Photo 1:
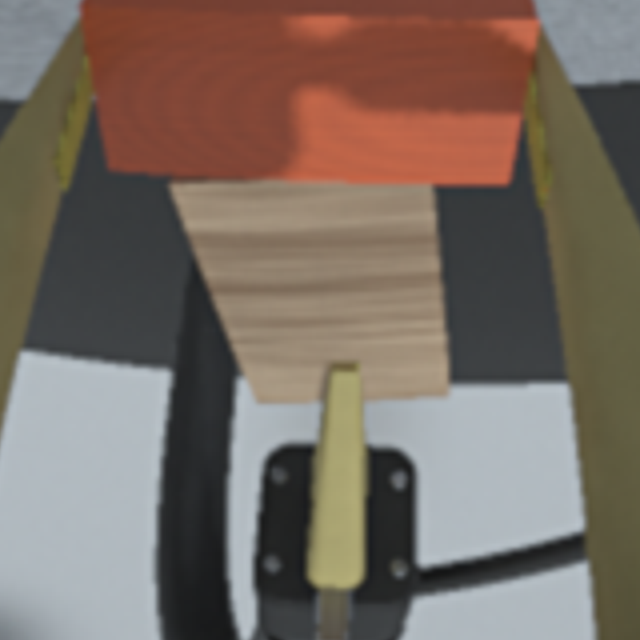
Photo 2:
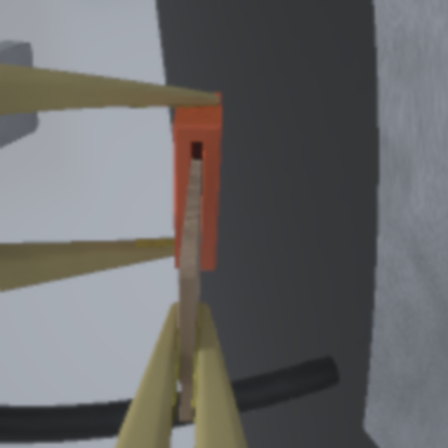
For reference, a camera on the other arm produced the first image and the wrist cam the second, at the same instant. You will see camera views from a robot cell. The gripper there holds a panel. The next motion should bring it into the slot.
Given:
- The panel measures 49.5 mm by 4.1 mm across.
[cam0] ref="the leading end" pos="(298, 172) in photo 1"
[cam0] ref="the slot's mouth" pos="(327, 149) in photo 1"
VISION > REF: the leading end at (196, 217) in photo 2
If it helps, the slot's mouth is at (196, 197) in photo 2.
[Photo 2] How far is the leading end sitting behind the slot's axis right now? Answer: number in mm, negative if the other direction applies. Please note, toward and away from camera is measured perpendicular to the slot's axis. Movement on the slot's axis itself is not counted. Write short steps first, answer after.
Photo 2: leading end at (196, 217), slot at (196, 197)
Photo 1: leading end at (298, 172), slot at (327, 149)
Let g be the gap along the axis, d the offset away from photo 2's camera, and s the offset to the right in photo 2
s ≈ 0.5 mm
In photo 2 it looks 8.1 mm out along the axis: 0.52 g + 0.86 d = 8.1
In photo 1 it looks 4.4 mm out along the axis: 0.71 g + 0.01 d - 0.71 s = 4.4
Solving: g = 6.6 mm, d = 5.4 mm
Answer: 5.4
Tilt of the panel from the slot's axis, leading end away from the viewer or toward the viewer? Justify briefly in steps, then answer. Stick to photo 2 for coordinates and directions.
Leading end at (196, 217)
50 mm back along its center line: (191, 283)
If it were straight, that would be at (191, 301)
The difference has a component of 17.0 px toward the viewer
At about 2.31 px/mm, that's 17.0 / 2.31 = 7.4 mm
Its tail end leans asin(7.4 / 50) = 9° that way, so its leading end points away from the viewer
Answer: Away
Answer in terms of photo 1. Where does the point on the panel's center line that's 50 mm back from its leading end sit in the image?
(333, 319)
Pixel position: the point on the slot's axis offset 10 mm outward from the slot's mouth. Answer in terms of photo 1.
(326, 186)
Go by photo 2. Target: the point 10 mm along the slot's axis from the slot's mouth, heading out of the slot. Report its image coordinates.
(195, 211)
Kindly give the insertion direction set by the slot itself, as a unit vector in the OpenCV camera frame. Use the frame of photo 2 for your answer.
[0.02, -0.59, 0.80]
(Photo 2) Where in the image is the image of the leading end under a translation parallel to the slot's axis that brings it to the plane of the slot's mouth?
(196, 209)
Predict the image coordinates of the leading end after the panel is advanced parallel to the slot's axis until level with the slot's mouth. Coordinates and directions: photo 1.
(297, 147)
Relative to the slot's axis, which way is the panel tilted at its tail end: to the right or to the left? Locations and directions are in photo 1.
Right
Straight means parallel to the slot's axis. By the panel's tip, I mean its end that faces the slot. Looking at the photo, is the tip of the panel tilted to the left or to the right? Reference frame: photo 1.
To the left.
